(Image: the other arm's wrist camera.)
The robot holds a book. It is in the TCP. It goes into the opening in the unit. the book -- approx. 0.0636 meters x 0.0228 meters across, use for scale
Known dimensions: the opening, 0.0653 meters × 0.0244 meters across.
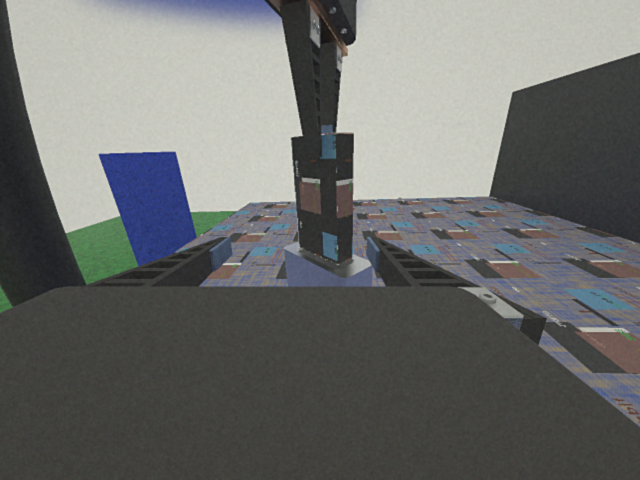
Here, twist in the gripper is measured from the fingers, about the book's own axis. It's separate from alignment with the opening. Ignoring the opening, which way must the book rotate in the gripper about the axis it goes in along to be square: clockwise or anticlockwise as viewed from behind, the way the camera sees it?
anticlockwise

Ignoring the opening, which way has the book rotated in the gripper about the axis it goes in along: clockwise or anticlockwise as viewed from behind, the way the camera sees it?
clockwise

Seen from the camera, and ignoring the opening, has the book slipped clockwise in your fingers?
Yes
